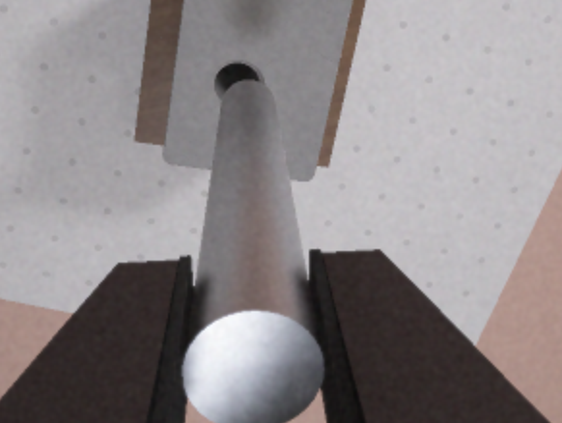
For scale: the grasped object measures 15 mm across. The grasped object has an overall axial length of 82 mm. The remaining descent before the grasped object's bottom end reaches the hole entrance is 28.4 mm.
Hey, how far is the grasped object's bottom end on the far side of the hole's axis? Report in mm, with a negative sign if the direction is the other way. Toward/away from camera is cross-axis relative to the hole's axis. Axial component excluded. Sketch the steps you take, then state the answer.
Leading end at [248, 105], hole at [237, 86]
Gap along the axis ≈ 28.4 mm
Pushed straight in, it lands at [247, 72]
Its miss has a component of 13.6 px towards the camera
Scale that way ≈ 2.83 px/mm
Offset = 13.6 / 2.83 = 4.8 mm
=> -4.8
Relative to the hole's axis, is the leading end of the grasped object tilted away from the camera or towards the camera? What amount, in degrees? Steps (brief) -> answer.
Leading end at [248, 105]
50 mm back along its center line: [250, 205]
If it were straight, that would be at [251, 217]
The difference has a component of 12.2 px towards the camera
At about 5.1 px/mm, that's 12.2 / 5.1 = 2.4 mm
Its rear end leans asin(2.4 / 50) = 3° that way, so its leading end points away from the camera
=> 3 deg away
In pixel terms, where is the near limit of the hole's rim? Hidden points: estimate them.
[237, 64]
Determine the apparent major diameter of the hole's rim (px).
47
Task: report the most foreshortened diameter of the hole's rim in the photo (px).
44
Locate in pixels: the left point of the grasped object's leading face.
[221, 106]
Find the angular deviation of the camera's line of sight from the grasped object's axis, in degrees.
20
